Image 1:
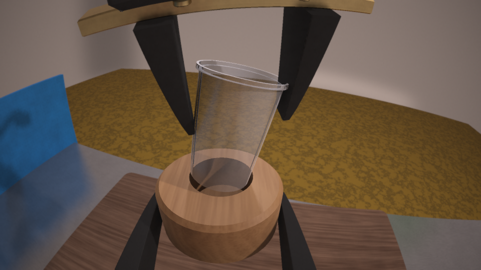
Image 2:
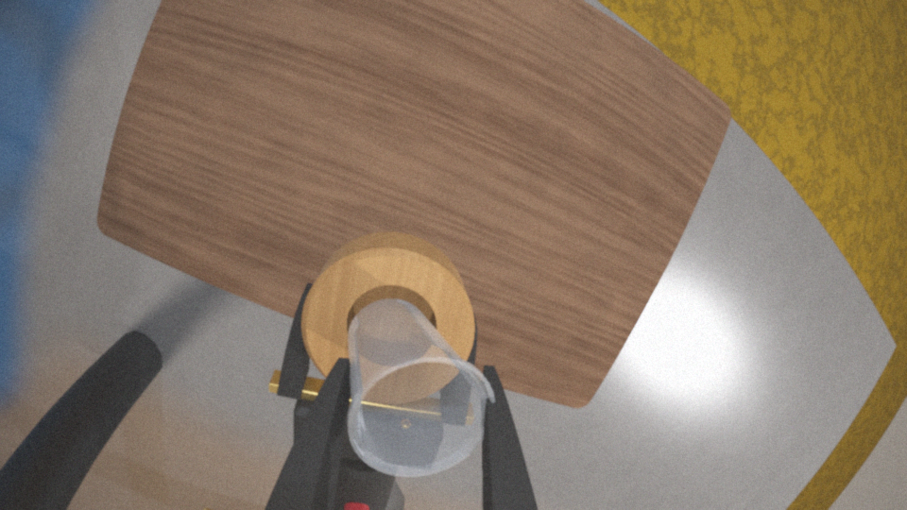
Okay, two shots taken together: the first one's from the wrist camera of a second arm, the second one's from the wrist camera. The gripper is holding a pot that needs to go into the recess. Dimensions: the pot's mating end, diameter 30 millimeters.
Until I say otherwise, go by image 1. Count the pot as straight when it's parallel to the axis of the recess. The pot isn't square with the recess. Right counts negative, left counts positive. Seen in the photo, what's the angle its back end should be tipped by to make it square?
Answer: 12°
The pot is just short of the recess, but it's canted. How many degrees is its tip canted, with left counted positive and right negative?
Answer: +12°
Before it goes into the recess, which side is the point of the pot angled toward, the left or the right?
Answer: It's angled toward the left.
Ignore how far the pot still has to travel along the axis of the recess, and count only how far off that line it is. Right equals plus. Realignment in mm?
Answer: 0.7 mm
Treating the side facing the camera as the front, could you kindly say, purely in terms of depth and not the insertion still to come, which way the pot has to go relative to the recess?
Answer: Toward the back
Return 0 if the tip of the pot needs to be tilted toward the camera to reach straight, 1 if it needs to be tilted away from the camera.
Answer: 1
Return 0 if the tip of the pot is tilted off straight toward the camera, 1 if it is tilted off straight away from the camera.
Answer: 0
